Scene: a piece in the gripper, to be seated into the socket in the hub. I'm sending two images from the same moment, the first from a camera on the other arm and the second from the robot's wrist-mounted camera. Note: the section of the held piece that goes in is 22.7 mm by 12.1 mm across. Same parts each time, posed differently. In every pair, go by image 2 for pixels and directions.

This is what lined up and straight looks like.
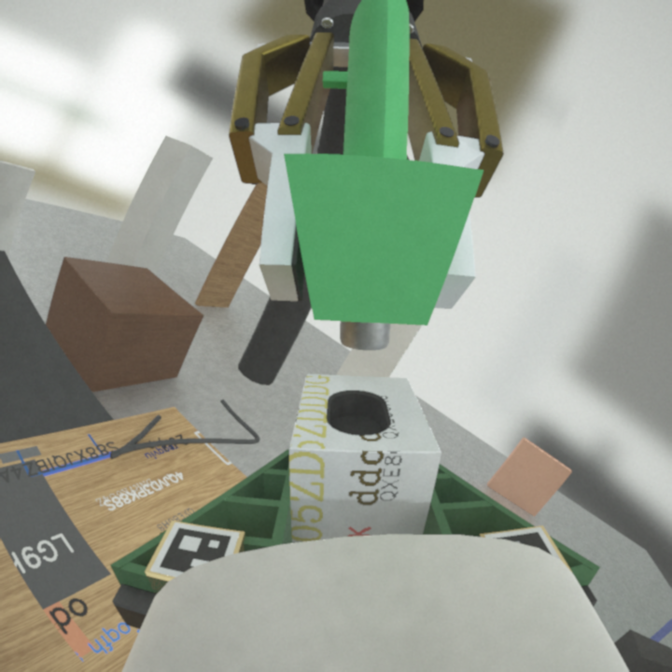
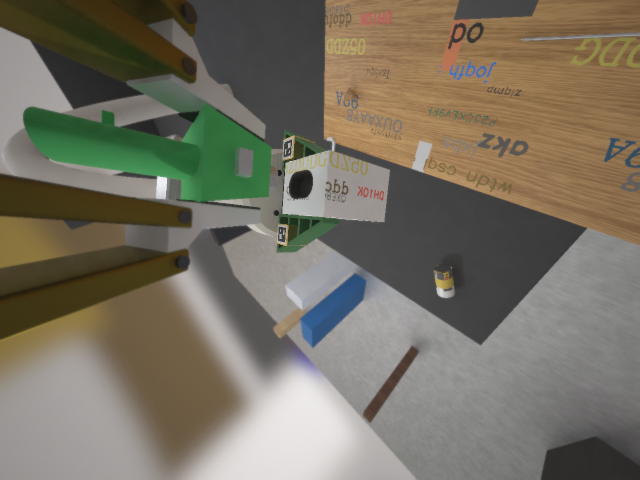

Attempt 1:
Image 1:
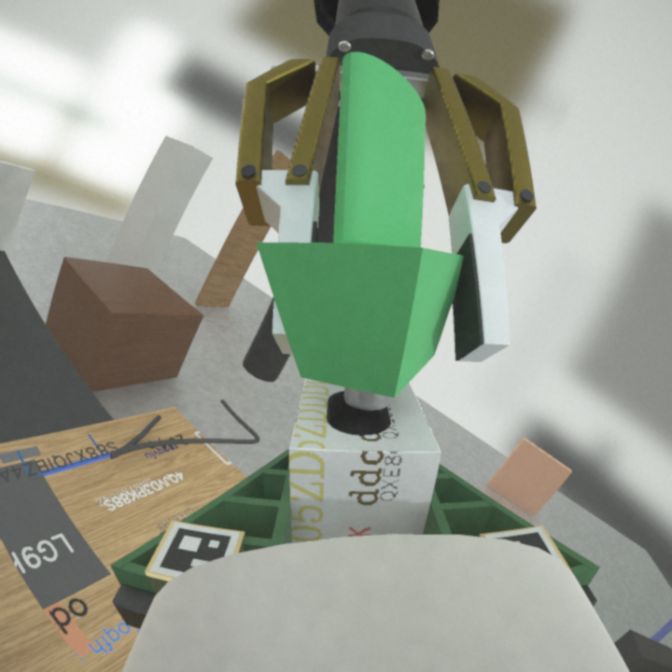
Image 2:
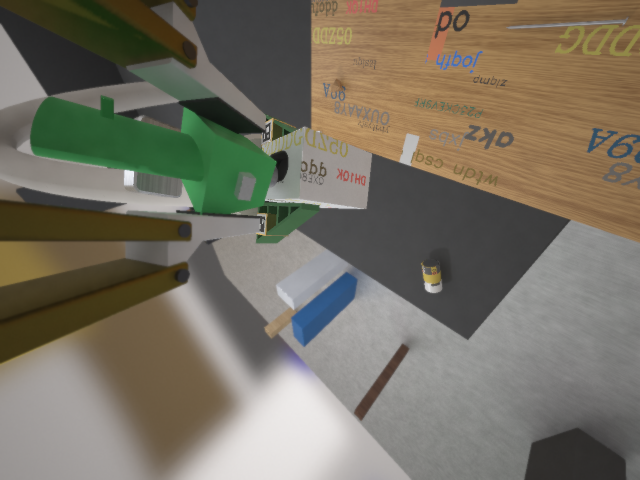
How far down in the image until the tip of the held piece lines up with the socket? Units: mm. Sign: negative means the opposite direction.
-4.1

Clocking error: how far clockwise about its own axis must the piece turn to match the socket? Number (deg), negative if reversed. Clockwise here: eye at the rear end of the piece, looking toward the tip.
-27.0

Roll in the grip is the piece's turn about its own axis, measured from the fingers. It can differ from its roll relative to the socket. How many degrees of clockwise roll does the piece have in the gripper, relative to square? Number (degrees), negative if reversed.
27.0

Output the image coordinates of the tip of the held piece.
[268, 173]

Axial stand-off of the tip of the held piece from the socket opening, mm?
4.6 mm

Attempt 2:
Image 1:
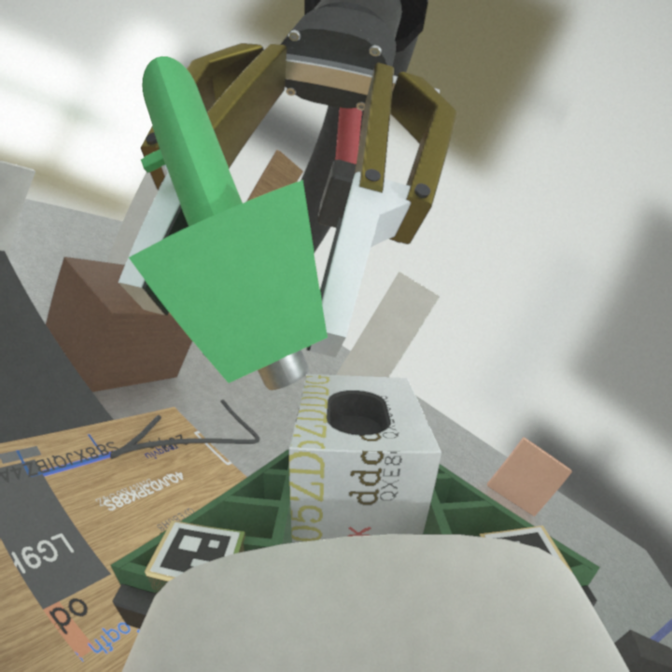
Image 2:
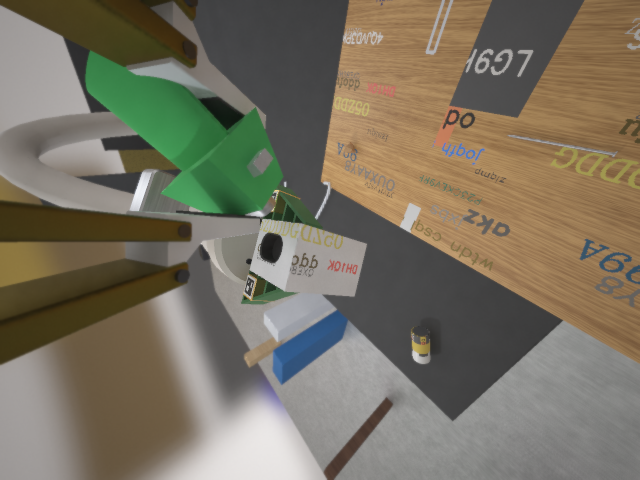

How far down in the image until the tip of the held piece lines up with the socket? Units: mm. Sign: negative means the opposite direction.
19.7

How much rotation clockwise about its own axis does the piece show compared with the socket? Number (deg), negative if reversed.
-14.9

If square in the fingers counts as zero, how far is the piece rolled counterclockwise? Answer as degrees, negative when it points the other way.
14.1

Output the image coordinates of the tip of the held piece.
[262, 210]

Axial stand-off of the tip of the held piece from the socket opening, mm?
10.0 mm

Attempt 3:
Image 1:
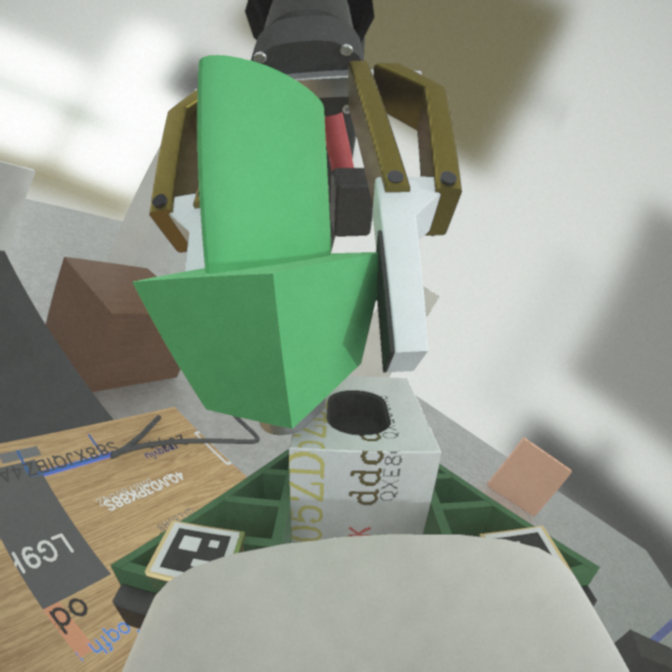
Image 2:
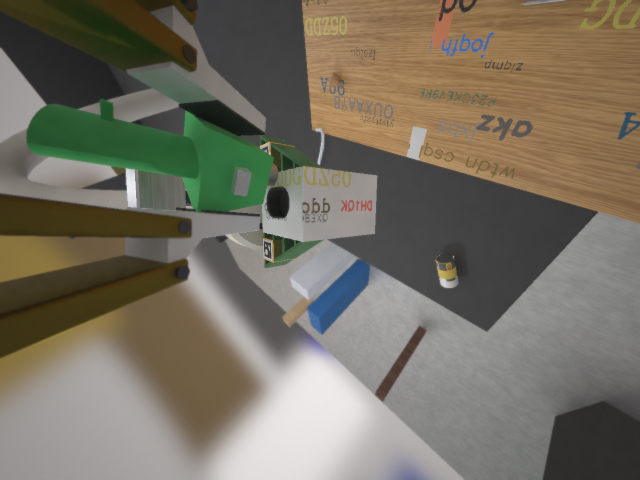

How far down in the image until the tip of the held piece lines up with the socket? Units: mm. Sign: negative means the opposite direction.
16.2

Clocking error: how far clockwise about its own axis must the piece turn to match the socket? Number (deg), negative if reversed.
-23.2

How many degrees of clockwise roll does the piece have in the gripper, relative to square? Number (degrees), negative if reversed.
23.2

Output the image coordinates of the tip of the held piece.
[269, 172]

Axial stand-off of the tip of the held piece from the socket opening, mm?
0.9 mm

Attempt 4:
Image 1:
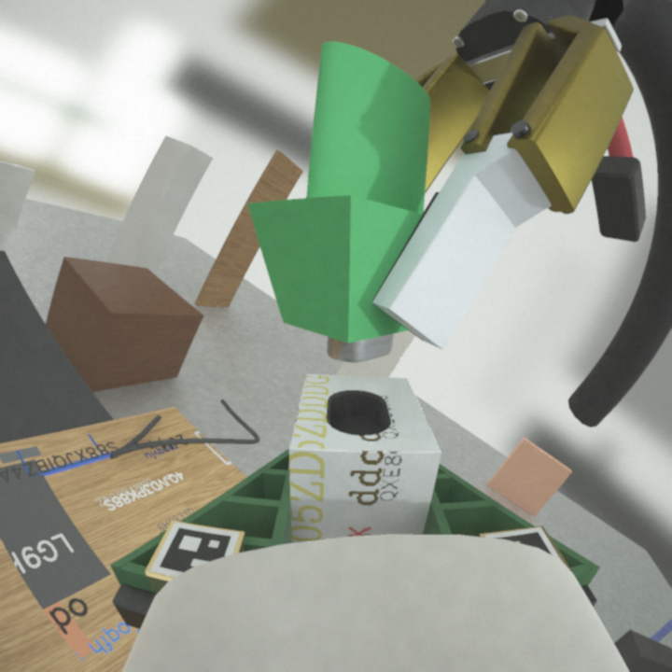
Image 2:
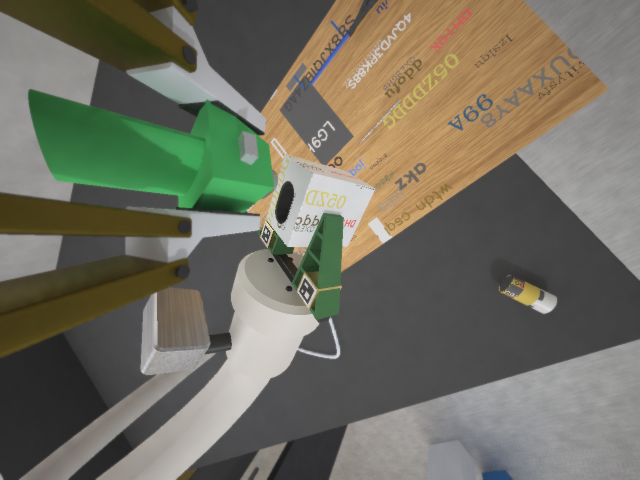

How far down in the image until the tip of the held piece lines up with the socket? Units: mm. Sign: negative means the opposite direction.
8.8

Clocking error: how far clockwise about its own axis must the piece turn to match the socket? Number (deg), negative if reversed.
-42.9

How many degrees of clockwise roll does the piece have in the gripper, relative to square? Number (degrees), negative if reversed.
-21.4

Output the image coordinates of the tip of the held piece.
[268, 185]

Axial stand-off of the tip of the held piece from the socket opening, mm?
13.6 mm
